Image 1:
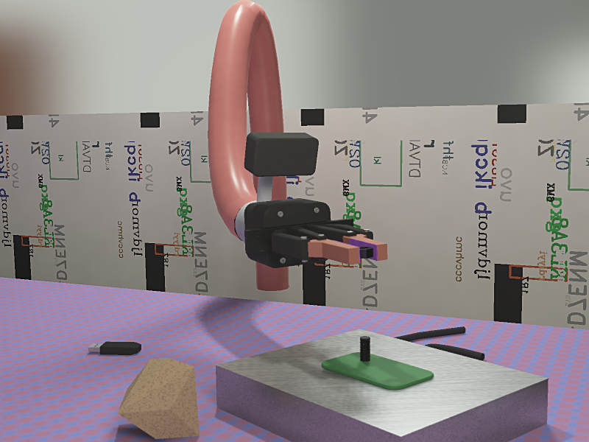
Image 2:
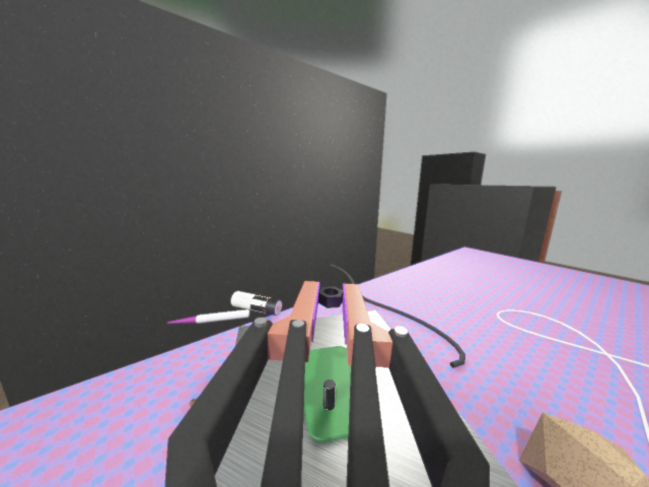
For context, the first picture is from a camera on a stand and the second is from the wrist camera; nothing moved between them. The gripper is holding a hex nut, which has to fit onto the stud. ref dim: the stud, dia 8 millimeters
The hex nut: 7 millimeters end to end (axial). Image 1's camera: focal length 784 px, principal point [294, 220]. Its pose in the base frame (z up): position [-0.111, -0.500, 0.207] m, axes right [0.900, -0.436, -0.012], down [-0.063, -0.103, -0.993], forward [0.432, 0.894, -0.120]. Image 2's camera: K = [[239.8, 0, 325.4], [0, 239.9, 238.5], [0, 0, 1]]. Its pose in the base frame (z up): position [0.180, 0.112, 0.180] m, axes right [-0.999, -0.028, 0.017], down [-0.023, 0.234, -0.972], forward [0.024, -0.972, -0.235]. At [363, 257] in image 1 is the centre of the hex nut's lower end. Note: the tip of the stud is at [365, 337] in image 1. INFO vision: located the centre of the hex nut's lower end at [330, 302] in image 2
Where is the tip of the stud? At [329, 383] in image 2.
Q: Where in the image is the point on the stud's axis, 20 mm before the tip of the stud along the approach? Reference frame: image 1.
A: [365, 310]
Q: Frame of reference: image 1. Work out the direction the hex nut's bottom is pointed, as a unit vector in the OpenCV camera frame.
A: [0.05, 0.99, 0.14]
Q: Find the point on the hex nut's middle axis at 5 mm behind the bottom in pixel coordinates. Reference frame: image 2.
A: [330, 294]
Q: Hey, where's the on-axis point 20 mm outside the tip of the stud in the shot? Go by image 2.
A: [330, 357]
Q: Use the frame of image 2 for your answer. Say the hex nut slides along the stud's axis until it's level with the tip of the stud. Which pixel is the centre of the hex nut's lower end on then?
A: [328, 387]
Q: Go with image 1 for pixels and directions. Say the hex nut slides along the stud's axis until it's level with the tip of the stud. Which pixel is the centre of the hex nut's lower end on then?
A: [363, 336]
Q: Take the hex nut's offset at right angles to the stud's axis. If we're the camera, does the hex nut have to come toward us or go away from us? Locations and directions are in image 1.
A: toward us
